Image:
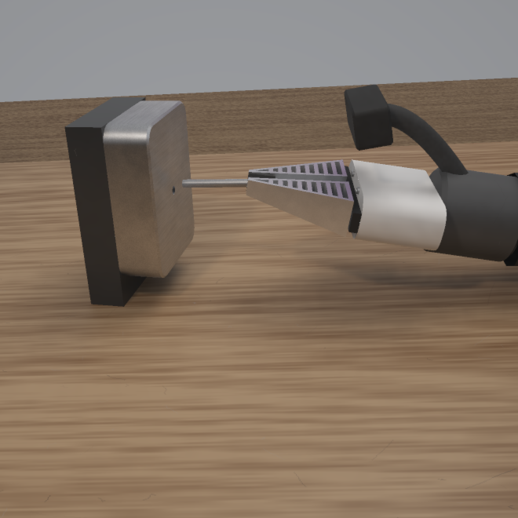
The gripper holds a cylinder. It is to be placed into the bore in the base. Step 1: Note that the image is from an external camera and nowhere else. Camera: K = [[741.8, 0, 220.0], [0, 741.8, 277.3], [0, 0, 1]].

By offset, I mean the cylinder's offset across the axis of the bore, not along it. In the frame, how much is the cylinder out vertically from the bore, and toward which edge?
5 mm, toward the top edge
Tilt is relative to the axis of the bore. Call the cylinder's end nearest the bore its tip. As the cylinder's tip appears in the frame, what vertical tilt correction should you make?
Tip tilted up
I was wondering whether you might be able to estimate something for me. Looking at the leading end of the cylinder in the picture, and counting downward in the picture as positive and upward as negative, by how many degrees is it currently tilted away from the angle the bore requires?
+2°
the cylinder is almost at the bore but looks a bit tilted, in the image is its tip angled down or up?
its tip is angled down.
